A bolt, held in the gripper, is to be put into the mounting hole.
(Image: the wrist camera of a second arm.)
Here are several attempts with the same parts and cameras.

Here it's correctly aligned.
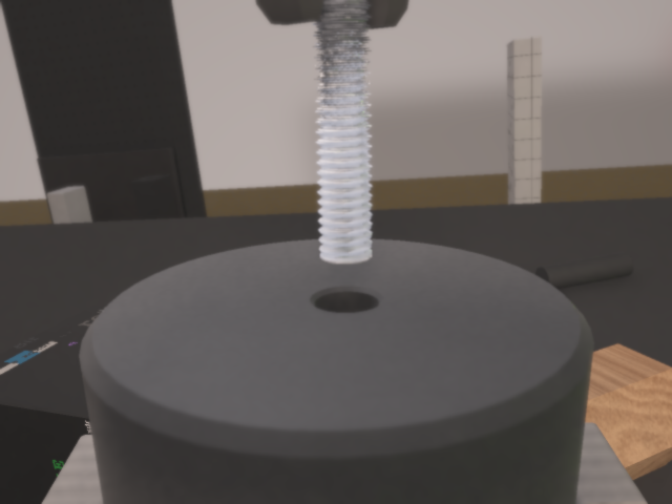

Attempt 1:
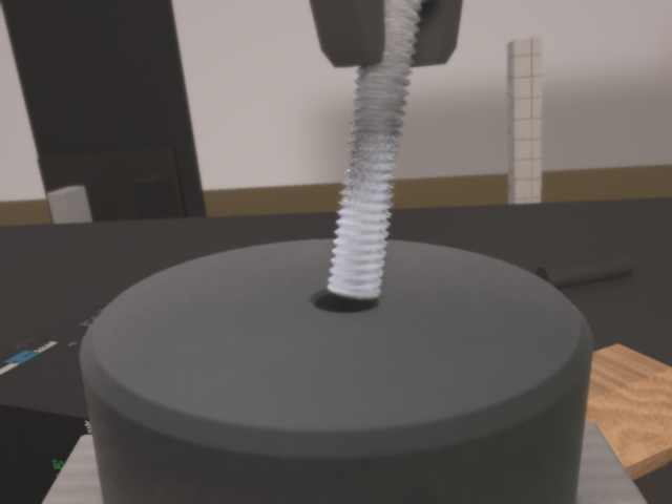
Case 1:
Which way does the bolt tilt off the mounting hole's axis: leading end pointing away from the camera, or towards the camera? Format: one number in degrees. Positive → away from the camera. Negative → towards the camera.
-8
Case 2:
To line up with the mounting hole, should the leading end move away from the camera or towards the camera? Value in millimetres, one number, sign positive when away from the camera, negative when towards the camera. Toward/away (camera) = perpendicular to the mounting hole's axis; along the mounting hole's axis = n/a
2.1
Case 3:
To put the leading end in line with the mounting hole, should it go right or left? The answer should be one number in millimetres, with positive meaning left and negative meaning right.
0.8

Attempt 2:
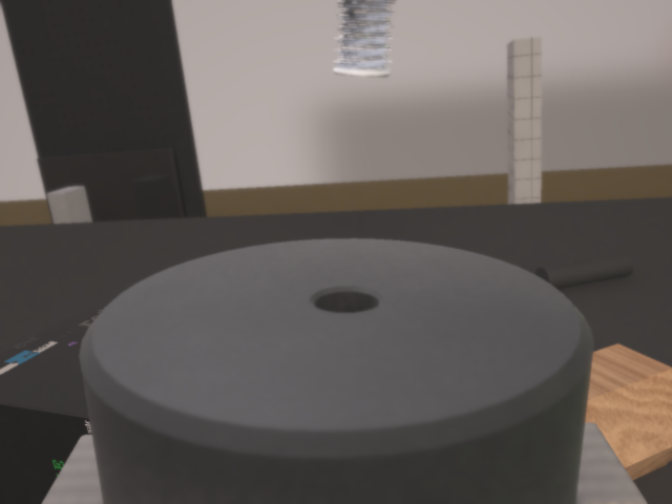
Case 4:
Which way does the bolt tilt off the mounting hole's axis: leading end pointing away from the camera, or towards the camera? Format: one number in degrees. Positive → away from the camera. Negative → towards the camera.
4
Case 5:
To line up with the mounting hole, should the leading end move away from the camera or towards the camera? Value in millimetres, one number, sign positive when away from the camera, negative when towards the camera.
1.2
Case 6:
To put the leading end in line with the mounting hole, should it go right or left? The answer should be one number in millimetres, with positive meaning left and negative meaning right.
1.9
